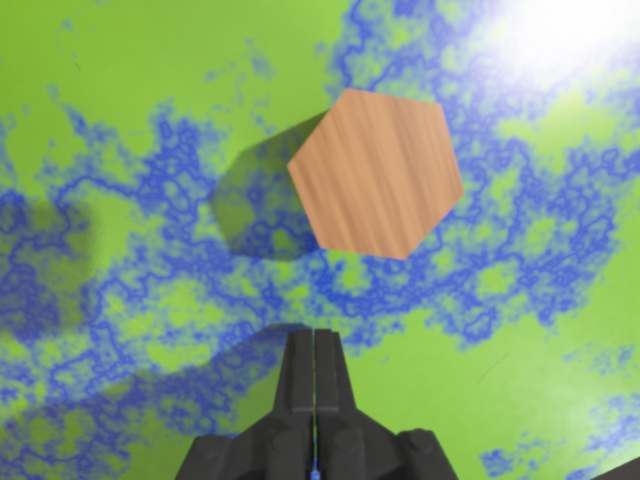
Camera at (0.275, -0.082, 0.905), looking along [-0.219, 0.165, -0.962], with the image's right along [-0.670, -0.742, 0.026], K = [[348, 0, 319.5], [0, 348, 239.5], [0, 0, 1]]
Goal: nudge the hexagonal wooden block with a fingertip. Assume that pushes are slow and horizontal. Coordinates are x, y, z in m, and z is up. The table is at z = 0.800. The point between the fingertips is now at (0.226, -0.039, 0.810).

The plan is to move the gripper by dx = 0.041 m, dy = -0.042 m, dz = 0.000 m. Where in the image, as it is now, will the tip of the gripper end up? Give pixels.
(326, 166)

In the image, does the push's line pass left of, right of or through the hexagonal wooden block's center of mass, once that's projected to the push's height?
Left of it

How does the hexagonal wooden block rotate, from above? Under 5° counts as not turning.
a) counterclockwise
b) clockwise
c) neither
b
